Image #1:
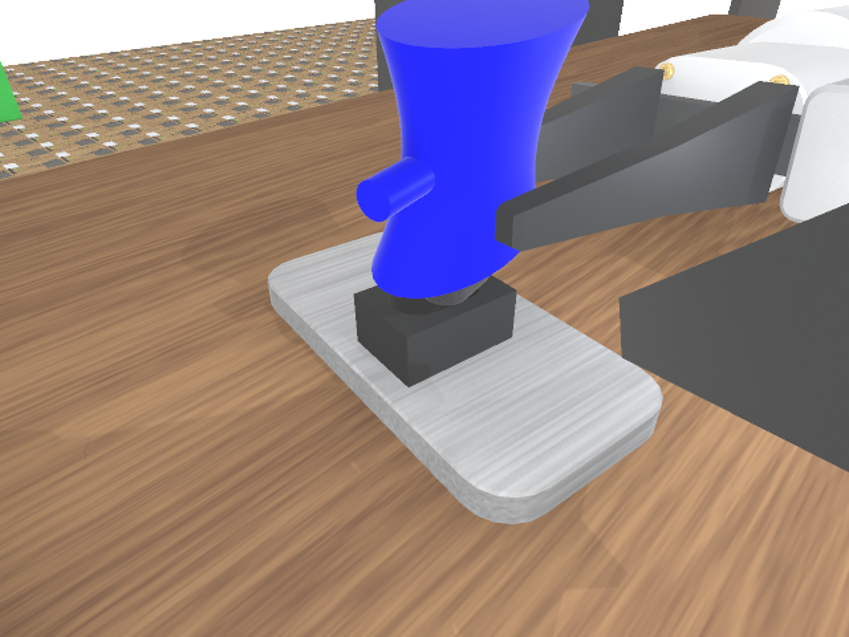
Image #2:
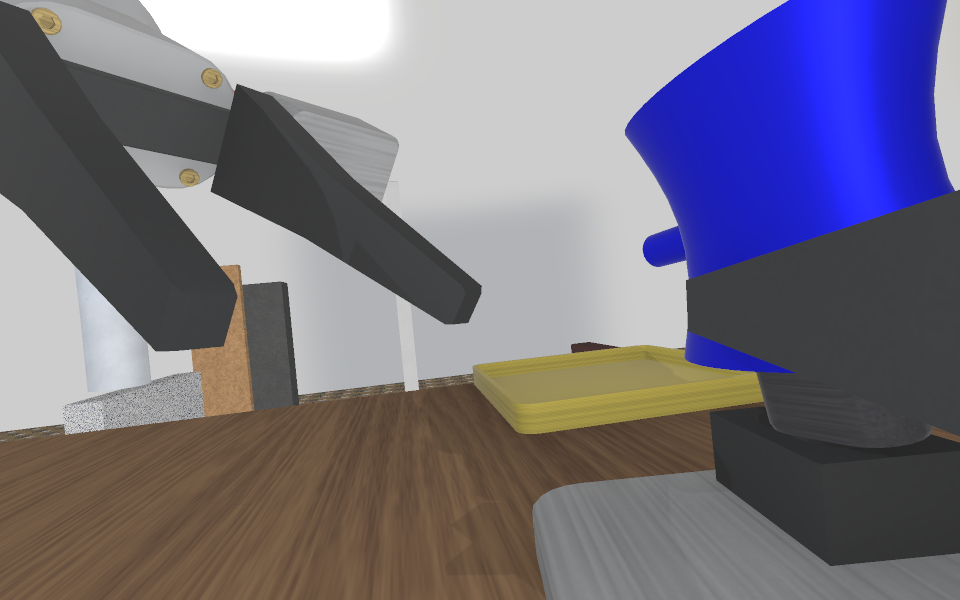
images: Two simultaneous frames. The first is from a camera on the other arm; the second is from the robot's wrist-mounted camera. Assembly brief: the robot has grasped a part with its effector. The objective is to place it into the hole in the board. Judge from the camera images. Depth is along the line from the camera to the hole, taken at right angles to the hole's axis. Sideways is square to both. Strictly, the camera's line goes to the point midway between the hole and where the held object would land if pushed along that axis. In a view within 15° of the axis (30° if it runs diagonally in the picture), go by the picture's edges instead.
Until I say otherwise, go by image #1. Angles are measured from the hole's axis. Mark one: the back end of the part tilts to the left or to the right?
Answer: right

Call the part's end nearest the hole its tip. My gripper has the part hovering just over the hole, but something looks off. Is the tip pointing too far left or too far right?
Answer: Too far left.

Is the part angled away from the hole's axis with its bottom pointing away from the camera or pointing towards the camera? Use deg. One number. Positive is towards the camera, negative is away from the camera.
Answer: -7

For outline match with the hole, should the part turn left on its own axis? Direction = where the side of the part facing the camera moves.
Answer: Yes

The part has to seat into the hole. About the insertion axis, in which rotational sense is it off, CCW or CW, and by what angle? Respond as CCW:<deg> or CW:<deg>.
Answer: CCW:18

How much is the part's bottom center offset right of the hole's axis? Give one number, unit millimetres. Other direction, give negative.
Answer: +4.6

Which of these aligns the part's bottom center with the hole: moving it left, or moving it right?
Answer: Left

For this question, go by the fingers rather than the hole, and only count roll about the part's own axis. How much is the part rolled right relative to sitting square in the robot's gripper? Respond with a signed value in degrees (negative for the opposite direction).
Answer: +18

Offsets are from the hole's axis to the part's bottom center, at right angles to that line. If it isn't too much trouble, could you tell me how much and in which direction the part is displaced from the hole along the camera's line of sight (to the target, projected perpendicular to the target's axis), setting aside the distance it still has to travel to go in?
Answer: 3.7 mm away from the camera

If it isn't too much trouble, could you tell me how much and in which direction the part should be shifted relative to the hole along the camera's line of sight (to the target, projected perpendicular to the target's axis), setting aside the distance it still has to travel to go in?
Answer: 3.7 mm toward the camera

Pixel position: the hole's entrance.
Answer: (435, 292)

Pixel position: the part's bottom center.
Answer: (455, 279)

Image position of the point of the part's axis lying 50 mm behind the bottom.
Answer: (485, 63)

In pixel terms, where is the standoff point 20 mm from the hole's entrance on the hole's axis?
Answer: (436, 213)

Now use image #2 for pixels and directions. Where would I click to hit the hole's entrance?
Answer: (818, 426)

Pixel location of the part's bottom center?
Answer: (843, 427)

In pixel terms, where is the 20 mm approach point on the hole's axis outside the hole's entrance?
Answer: (806, 308)

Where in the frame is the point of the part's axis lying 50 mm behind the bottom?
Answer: (760, 121)

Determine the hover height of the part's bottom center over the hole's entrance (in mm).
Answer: 1.4 mm

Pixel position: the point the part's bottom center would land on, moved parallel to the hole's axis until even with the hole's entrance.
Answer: (844, 436)

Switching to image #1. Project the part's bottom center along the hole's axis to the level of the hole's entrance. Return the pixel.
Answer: (455, 284)

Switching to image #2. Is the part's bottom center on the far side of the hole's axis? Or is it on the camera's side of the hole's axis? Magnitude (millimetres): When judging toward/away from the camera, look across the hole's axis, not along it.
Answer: Camera's side, 4.9 mm

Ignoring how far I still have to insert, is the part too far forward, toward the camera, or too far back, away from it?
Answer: It's too far forward.
